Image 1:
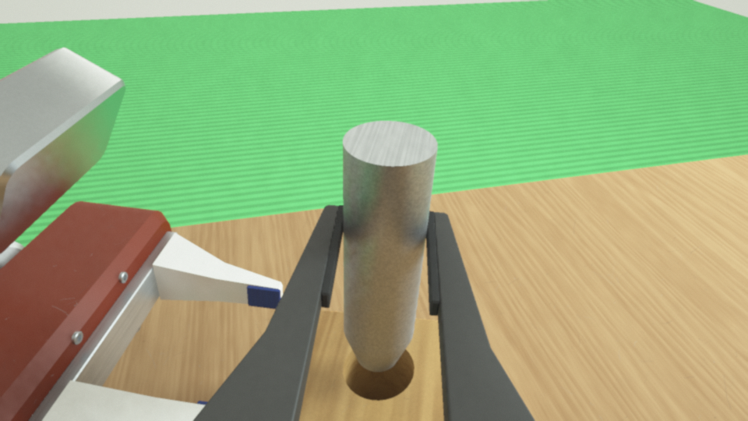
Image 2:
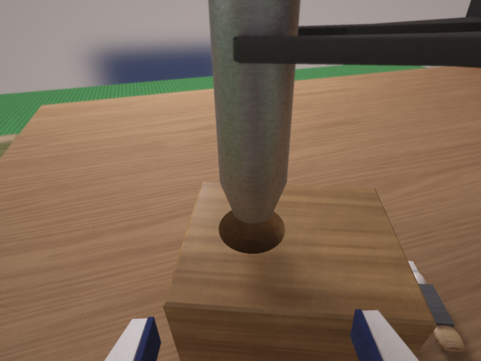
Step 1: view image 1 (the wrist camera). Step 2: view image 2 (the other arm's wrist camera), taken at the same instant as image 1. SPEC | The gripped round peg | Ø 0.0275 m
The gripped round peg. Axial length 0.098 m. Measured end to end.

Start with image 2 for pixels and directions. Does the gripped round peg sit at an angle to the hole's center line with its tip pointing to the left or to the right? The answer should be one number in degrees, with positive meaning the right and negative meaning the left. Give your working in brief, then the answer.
Tip at (253, 210)
50 mm back along its center line: (253, 96)
If it were straight, that would be at (254, 100)
The difference has a component of 0.5 px to the left
At about 2.91 px/mm, that's 0.5 / 2.91 = 0.2 mm
Its tail end leans asin(0.2 / 50) = 0° that way
=> 0
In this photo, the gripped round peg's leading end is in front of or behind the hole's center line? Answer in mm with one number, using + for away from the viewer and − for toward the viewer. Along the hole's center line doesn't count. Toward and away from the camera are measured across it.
0.0
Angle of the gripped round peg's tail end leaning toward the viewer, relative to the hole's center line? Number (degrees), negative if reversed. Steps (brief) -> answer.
Tip at (253, 210)
50 mm back along its center line: (253, 96)
If it were straight, that would be at (254, 100)
The difference has a component of 5.3 px away from the viewer
At about 1.09 px/mm, that's 5.3 / 1.09 = 4.9 mm
Its tail end leans asin(4.9 / 50) = 6° that way, so its tip points toward the viewer
=> -6
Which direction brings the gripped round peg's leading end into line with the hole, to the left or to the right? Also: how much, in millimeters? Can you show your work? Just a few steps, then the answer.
Tip at (253, 210), hole at (251, 227)
Gap along the axis ≈ 10.4 mm
Pushed straight in, it lands at (252, 227)
Its miss has a component of 1.0 px to the right
Scale that way ≈ 2.18 px/mm
Offset = 1.0 / 2.18 = 0.5 mm
=> Left, 0.5 mm
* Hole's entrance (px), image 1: (378, 368)
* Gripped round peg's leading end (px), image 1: (377, 353)
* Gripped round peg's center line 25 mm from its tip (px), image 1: (379, 312)
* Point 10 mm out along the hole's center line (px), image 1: (377, 353)
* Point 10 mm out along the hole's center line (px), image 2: (251, 211)
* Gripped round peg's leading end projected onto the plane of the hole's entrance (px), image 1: (378, 368)
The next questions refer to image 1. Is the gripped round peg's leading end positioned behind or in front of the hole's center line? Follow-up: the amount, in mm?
In front, 0.5 mm
